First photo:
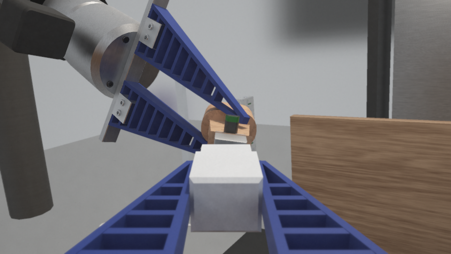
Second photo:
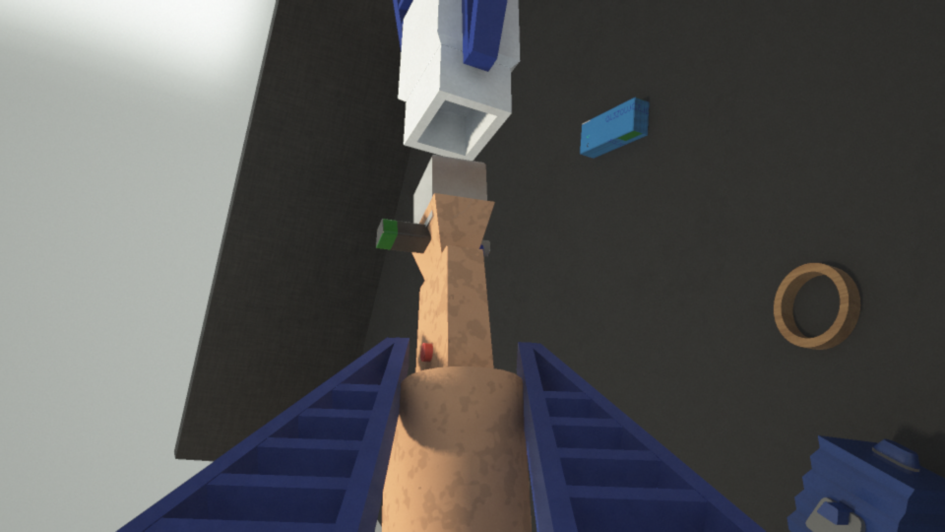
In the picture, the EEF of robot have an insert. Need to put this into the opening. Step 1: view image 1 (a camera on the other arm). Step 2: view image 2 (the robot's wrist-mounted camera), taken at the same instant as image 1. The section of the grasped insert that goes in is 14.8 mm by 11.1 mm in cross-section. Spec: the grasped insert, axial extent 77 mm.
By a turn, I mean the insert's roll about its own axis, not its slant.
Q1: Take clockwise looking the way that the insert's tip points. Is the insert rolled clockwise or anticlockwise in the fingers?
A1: clockwise

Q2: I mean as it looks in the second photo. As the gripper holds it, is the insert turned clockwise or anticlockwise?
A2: clockwise
